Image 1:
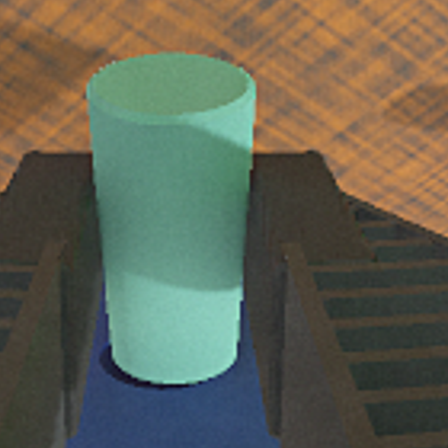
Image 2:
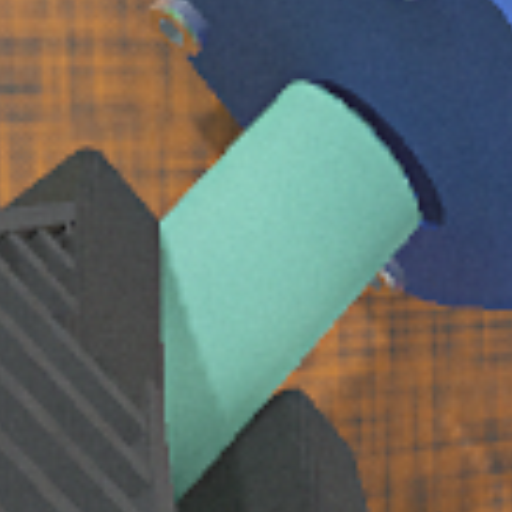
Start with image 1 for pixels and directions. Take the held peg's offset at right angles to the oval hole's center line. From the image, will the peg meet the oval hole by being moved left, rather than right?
Yes

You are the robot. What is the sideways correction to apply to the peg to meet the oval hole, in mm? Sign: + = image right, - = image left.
-2 mm

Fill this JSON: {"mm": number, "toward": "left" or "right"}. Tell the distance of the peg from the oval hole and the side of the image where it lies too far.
{"mm": 2, "toward": "right"}
